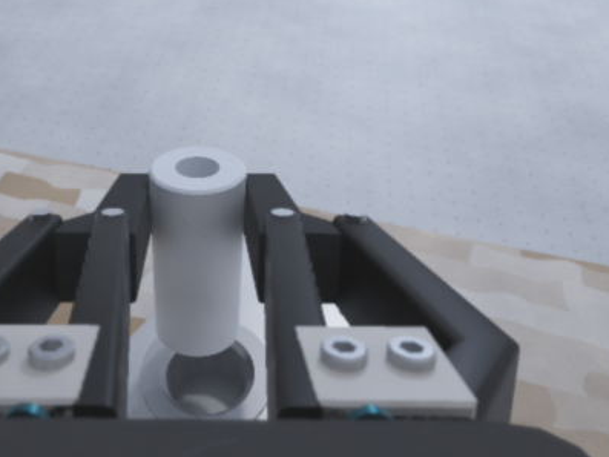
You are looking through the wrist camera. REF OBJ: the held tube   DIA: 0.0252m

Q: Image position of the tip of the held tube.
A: (197, 325)

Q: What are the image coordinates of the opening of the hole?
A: (206, 371)

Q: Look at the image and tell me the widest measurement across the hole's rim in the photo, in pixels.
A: 83 px

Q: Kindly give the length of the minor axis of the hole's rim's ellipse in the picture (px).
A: 73 px

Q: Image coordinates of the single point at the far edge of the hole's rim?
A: (203, 336)

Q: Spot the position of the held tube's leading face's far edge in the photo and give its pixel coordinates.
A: (194, 297)

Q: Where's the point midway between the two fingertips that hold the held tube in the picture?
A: (197, 200)

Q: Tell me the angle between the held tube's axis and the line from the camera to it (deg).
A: 47°

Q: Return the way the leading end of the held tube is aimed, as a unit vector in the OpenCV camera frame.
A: [0.01, 0.88, 0.47]

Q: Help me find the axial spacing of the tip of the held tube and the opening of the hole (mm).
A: 14.1 mm

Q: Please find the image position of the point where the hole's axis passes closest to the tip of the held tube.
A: (204, 343)

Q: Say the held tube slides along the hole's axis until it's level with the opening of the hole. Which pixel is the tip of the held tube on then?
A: (199, 353)

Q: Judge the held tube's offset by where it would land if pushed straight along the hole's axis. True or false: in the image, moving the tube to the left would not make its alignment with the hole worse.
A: False

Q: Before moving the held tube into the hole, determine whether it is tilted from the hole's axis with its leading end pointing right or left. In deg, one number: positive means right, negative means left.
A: -4

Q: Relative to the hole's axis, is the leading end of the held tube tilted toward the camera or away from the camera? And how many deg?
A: toward, 11°

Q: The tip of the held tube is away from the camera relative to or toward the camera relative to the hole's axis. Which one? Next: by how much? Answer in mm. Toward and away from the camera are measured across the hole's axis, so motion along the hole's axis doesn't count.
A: away, 6.7 mm

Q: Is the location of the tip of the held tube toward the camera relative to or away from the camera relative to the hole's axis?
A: away
